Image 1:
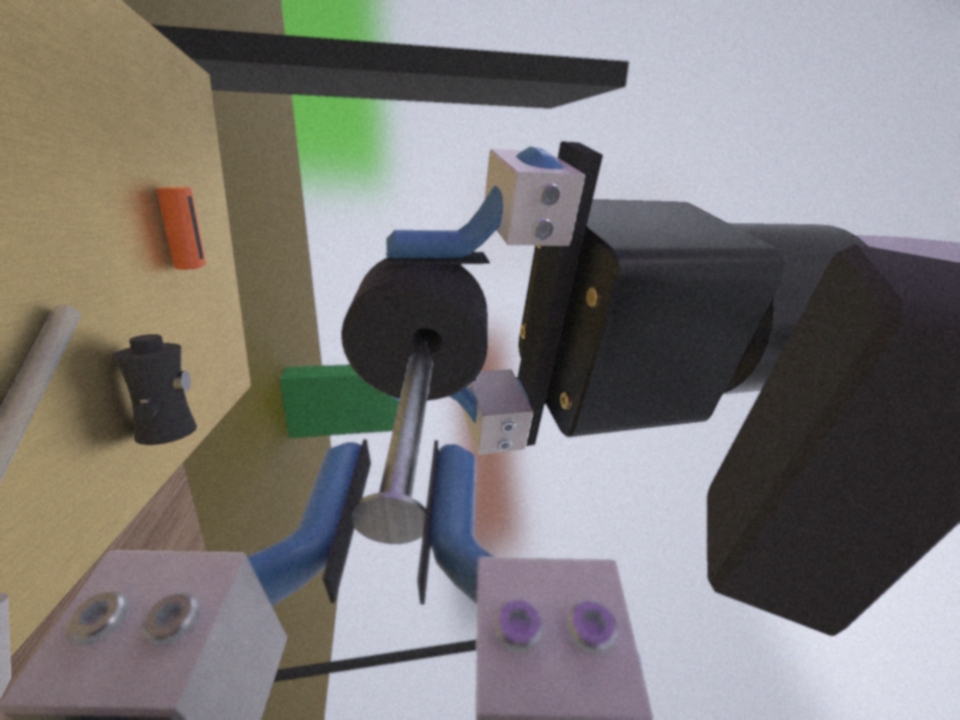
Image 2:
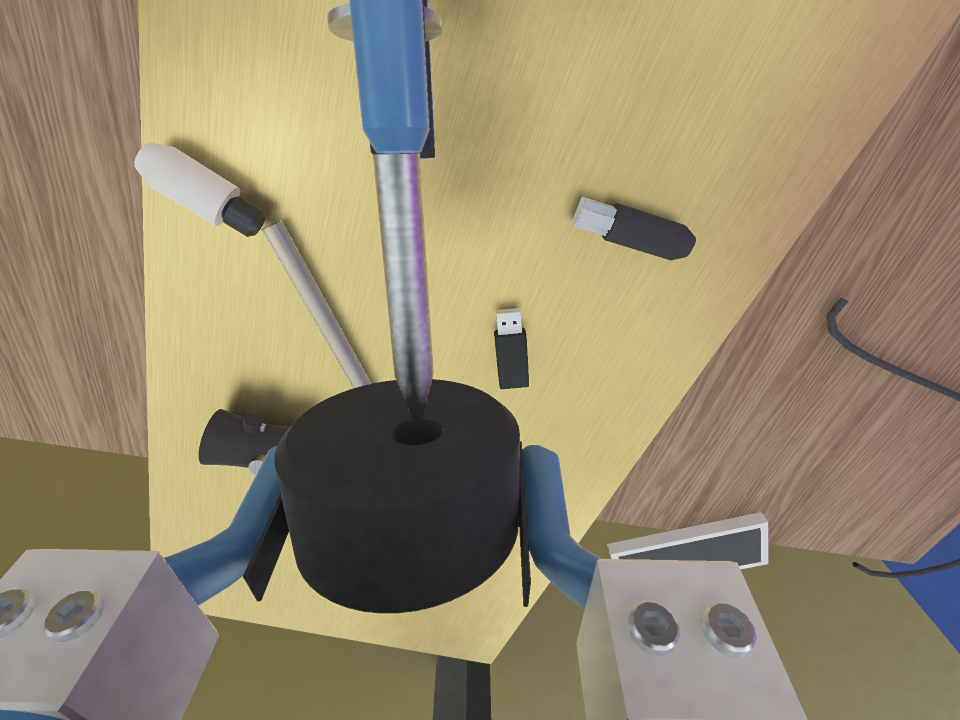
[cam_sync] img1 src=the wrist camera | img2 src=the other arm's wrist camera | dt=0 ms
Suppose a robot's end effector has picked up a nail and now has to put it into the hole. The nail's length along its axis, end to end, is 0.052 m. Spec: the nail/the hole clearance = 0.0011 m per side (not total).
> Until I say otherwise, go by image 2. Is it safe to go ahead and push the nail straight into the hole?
Yes. It's lined up and straight, so slide it straight in.
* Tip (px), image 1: [424, 342]
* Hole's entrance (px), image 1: [426, 341]
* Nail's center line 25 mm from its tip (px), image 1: [411, 409]
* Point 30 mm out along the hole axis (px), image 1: [411, 423]
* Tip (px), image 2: [418, 425]
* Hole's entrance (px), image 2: [417, 431]
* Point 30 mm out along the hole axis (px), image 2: [400, 230]
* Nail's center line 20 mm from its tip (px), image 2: [408, 298]
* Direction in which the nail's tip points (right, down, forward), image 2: [0.02, 0.93, 0.36]
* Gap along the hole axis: 0.8 mm
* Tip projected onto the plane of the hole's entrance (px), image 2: [418, 430]
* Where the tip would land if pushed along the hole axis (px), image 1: [424, 340]

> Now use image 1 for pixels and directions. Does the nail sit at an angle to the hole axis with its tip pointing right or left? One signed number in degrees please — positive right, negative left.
0
